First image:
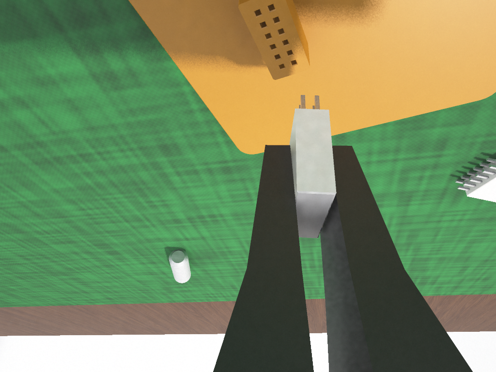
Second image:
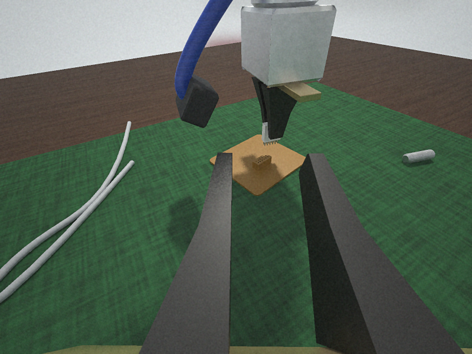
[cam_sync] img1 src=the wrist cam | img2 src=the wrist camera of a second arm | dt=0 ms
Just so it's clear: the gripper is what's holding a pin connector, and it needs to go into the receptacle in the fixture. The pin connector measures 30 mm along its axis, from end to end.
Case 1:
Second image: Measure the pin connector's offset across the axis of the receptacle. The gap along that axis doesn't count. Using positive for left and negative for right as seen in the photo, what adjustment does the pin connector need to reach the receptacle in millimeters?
+9 mm

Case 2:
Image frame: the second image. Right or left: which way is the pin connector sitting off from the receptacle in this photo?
right

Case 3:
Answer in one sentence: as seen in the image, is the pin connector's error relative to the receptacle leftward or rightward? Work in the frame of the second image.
Its error is rightward.

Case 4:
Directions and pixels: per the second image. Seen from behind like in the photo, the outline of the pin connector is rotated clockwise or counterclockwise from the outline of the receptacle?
clockwise

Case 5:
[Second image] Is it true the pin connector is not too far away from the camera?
No

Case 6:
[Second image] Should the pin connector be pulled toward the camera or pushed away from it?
pulled

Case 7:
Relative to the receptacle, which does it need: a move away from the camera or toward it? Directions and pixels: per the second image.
toward
